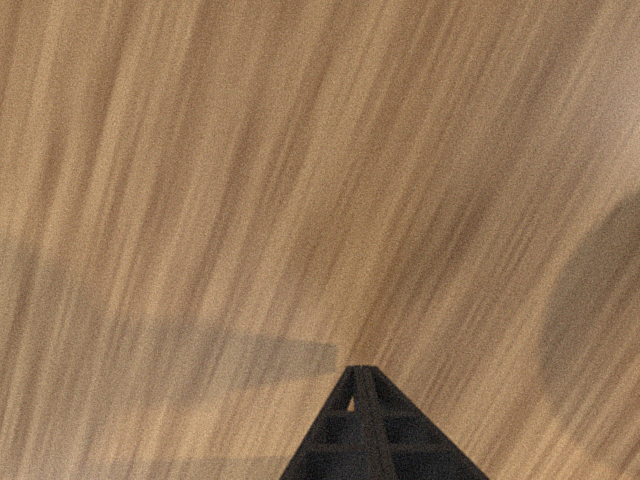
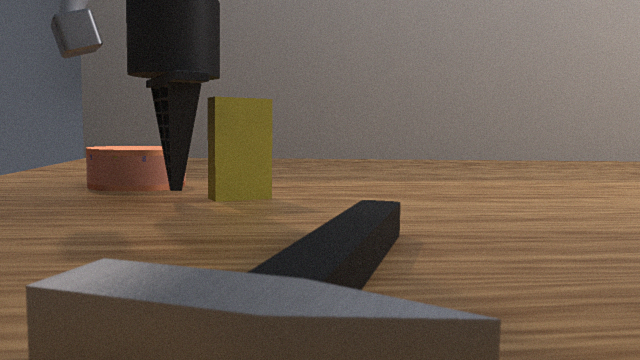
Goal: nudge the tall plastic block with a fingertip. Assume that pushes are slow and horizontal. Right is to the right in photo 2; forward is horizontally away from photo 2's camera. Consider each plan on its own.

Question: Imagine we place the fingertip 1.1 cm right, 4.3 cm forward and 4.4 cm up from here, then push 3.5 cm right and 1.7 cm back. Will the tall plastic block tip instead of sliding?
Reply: Yes.

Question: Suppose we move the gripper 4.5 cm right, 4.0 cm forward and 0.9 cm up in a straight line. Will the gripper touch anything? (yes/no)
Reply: yes

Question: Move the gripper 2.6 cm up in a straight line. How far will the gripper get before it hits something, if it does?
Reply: All the way

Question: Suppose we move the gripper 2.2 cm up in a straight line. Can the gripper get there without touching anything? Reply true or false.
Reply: true

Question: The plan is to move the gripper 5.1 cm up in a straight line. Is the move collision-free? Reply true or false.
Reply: true
